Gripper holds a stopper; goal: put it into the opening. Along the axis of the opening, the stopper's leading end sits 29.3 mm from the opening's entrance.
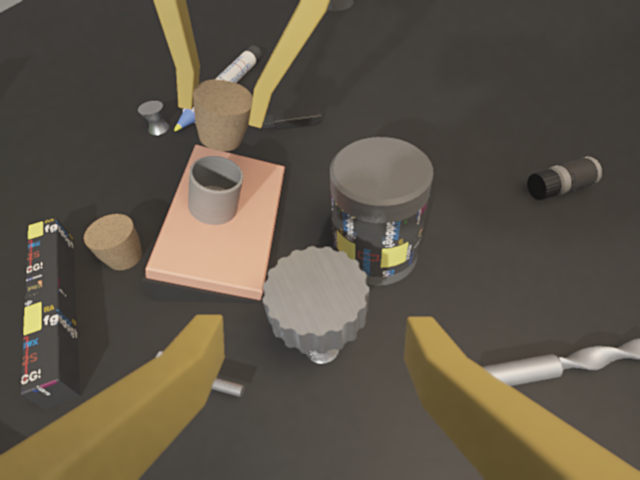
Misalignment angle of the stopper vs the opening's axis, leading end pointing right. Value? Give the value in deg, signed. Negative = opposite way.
+1.4

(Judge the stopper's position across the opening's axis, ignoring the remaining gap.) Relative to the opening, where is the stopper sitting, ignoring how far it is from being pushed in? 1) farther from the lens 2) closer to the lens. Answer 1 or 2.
2

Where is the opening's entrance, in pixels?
x=216, y=173

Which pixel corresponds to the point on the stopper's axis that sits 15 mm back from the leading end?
x=222, y=114

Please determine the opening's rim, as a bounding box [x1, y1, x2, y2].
[192, 156, 240, 190]

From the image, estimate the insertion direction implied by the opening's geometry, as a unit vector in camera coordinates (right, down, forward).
[-0.26, 0.61, 0.75]

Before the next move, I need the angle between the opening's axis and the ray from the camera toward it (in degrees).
46.3

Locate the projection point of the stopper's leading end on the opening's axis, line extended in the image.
x=221, y=134

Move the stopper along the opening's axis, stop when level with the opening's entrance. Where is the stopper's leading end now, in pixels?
x=216, y=175

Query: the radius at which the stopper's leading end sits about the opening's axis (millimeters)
2.3
